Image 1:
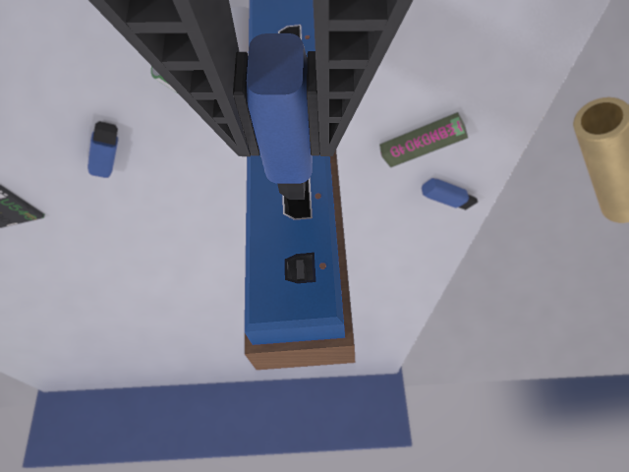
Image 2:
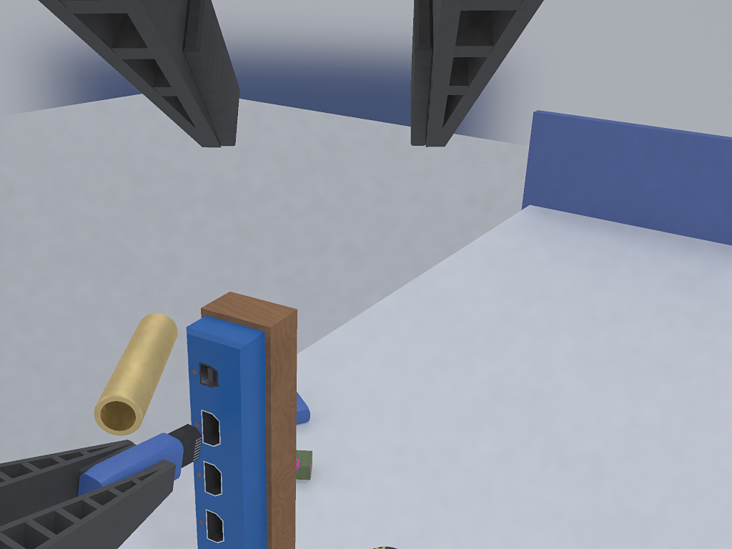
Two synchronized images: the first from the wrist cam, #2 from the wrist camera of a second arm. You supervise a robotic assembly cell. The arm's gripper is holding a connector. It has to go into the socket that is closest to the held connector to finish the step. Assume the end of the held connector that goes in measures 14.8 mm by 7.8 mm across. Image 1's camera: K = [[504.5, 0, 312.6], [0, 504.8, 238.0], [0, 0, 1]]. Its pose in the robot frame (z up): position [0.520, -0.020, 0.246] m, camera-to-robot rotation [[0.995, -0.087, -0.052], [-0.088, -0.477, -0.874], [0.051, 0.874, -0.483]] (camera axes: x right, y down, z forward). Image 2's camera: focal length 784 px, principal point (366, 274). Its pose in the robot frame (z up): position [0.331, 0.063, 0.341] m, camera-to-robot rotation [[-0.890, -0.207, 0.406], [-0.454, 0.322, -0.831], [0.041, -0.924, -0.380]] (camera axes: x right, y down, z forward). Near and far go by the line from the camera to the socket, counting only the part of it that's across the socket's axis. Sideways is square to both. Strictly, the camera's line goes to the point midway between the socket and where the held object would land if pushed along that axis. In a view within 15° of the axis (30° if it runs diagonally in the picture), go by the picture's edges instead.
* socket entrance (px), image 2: (211, 429)
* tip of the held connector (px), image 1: (292, 178)
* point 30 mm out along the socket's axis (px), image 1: (284, 139)
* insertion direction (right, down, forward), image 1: [0.09, 0.48, 0.87]
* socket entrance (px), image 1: (296, 198)
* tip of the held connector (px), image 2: (193, 443)
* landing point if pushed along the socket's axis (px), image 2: (211, 429)
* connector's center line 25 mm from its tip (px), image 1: (286, 134)
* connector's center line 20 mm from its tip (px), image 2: (158, 461)
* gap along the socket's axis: 11.4 mm
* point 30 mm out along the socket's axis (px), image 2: (162, 467)
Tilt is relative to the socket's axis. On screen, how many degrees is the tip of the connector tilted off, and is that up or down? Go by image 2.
8°, down
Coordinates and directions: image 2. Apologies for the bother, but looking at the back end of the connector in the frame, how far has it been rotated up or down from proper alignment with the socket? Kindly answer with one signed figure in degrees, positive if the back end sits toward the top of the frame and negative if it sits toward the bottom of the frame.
+8°
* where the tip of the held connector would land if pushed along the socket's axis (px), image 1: (296, 198)
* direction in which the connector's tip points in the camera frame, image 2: [0.49, -0.17, 0.86]
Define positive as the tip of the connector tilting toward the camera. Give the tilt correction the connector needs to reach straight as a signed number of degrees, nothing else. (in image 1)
9
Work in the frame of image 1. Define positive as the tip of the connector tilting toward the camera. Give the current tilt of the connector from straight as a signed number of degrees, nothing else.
-9
